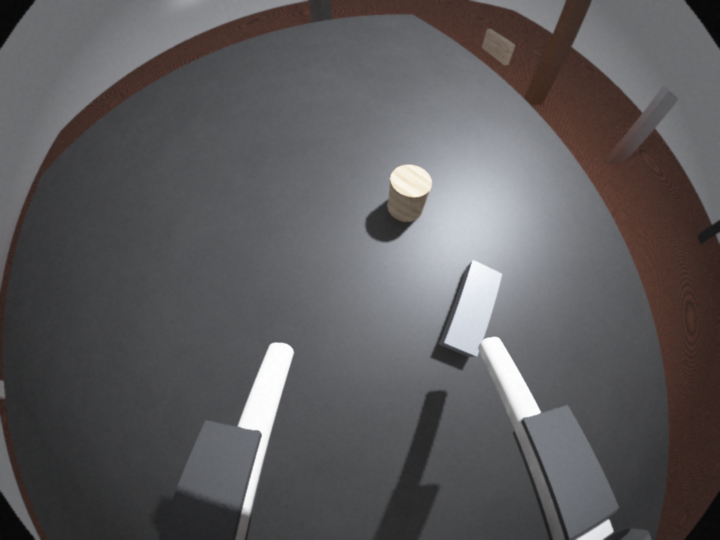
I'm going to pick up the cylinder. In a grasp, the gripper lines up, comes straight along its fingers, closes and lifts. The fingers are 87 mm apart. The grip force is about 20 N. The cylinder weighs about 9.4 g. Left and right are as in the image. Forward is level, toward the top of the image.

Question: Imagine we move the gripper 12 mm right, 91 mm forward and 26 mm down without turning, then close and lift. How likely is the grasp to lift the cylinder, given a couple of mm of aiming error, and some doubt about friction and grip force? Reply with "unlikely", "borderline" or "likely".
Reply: borderline

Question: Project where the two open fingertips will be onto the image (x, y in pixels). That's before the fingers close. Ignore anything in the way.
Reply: (332, 209) and (460, 210)

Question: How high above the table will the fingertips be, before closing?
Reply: 10 mm

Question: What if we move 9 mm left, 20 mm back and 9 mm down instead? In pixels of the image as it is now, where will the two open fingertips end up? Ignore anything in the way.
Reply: (280, 388) and (456, 386)

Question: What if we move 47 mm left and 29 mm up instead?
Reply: (172, 335) and (384, 347)

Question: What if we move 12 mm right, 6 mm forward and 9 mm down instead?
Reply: (323, 340) and (491, 333)

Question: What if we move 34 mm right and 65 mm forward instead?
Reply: (366, 222) and (513, 225)

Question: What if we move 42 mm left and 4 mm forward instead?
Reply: (217, 336) and (391, 341)
